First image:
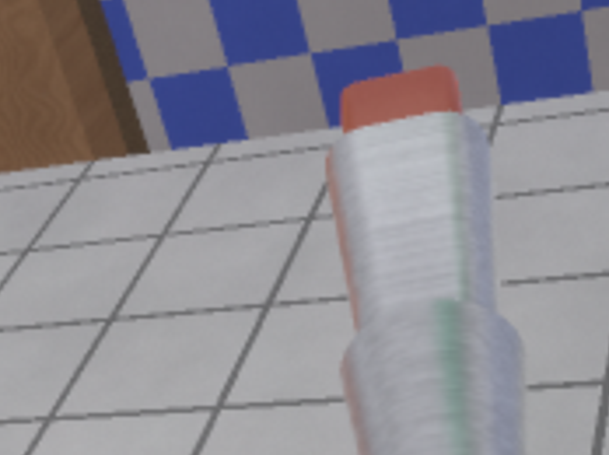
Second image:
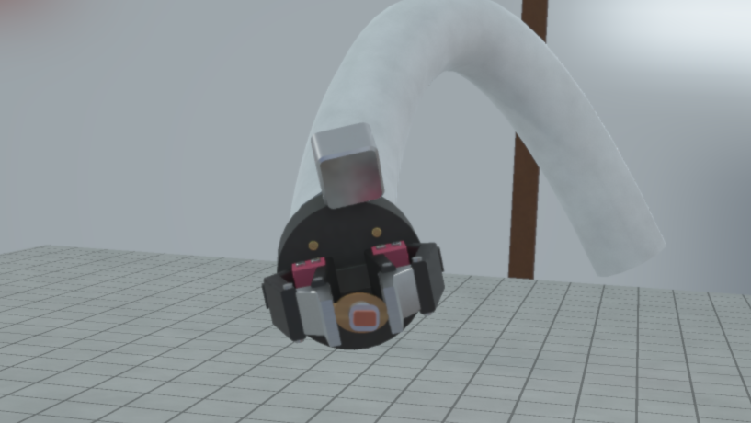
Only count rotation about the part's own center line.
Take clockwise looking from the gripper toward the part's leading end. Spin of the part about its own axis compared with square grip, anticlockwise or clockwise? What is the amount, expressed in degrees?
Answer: Anticlockwise, 12 deg
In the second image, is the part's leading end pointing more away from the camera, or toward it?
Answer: Toward
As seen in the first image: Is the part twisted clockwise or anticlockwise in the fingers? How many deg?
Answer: Anticlockwise, 12 deg
